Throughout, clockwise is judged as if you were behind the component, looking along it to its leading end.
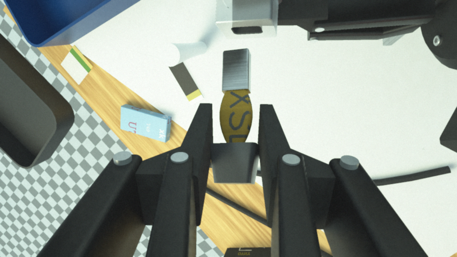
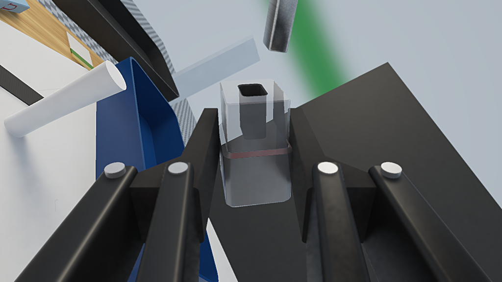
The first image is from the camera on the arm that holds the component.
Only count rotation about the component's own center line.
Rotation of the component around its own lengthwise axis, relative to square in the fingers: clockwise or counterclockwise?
counterclockwise
